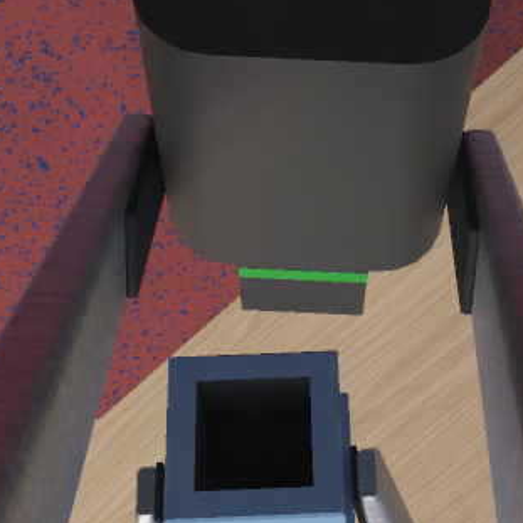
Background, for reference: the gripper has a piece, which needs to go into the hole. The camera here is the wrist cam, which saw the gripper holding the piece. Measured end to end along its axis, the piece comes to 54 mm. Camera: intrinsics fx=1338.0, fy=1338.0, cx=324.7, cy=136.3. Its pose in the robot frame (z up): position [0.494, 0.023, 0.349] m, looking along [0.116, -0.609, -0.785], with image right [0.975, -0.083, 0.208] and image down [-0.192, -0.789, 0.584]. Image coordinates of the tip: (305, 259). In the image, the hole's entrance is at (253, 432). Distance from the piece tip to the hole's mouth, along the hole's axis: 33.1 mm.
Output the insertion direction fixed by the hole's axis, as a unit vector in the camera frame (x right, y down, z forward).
[0.02, 0.57, 0.82]
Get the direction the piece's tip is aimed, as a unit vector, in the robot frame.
[-0.02, -0.92, -0.40]
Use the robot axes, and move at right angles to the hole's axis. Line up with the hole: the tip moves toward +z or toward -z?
+z
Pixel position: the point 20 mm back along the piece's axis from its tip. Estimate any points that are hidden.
(307, 177)
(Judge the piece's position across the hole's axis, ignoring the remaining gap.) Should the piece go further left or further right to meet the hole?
left
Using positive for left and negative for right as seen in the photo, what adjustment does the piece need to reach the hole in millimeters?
+8.4 mm
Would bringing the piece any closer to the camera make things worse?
No
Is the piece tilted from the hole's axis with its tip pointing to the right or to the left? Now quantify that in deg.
1.7° left
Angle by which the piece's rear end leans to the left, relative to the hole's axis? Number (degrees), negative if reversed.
-1.7
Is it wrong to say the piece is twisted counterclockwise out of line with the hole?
Yes
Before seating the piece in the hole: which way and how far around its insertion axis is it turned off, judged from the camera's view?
clockwise 4.4°
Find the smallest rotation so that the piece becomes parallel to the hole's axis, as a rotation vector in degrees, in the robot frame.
[-6, 0, 1]
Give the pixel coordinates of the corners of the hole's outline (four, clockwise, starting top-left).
(196, 381), (310, 376), (313, 486), (194, 491)
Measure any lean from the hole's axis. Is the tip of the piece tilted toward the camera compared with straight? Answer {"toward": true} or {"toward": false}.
{"toward": false}
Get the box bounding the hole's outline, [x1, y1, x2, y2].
[194, 376, 313, 491]
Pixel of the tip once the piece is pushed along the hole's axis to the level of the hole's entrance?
(311, 382)
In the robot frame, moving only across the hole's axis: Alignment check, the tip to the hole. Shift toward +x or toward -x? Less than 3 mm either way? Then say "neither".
-x
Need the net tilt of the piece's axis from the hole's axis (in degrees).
5.8
